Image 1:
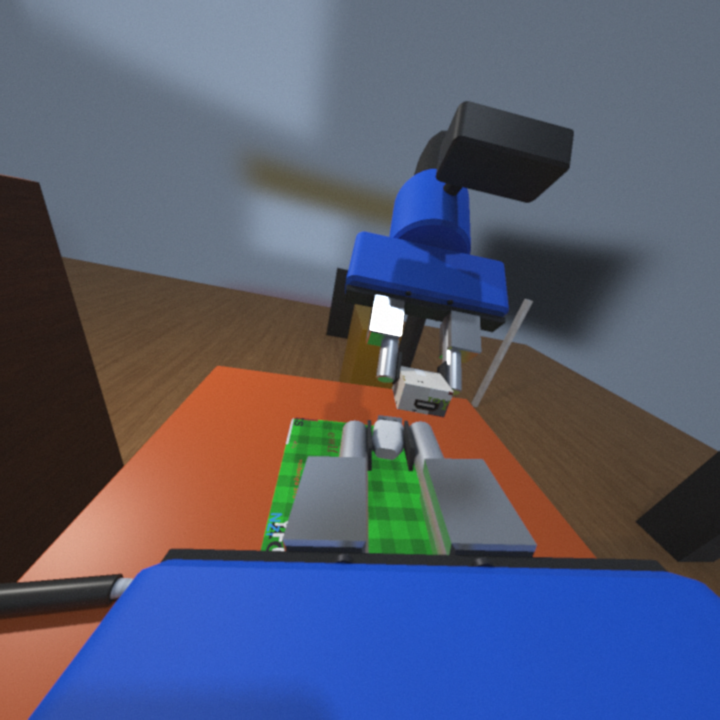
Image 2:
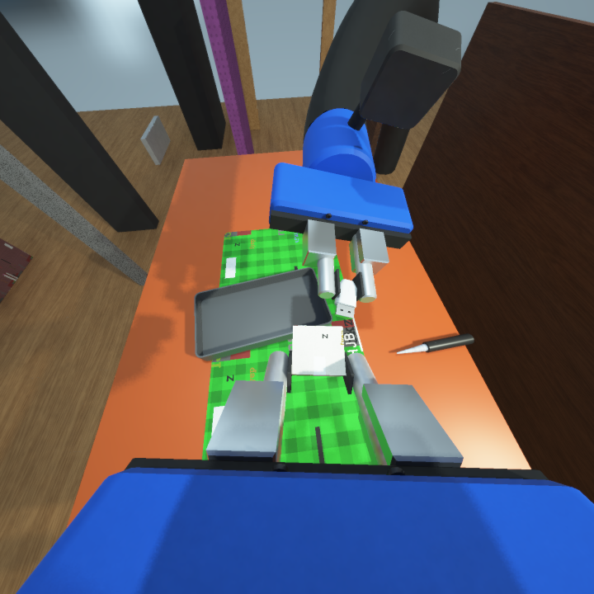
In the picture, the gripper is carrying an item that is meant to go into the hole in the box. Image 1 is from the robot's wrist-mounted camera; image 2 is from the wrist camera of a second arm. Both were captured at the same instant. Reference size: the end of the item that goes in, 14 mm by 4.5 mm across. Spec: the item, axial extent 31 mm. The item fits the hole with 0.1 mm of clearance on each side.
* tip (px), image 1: (389, 419)
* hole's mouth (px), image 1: (426, 405)
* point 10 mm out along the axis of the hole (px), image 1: (430, 414)
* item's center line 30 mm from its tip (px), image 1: (386, 452)
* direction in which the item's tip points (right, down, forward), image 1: [0.18, -0.29, 0.94]
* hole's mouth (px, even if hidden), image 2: (313, 330)
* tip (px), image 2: (343, 317)
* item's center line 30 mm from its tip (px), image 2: (347, 282)
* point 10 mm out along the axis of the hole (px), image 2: (313, 317)
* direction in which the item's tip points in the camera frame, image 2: [-0.19, 0.90, -0.39]
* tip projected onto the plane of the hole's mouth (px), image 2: (345, 333)
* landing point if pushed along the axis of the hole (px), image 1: (387, 408)

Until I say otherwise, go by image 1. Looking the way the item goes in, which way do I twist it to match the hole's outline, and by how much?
Clockwise, 10°

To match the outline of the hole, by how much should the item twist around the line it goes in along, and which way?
Clockwise, 10°.

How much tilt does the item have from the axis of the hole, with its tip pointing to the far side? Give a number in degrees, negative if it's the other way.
+5

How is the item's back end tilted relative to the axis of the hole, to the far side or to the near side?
near side

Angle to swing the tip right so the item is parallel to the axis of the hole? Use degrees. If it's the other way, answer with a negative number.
-8

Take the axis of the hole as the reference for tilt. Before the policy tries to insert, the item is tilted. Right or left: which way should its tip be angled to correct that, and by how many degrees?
Left, 8 degrees

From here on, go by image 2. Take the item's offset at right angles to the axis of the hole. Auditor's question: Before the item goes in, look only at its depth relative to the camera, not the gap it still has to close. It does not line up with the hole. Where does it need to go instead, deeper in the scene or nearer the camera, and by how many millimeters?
Nearer the camera, 10.7 mm

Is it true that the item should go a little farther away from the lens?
No
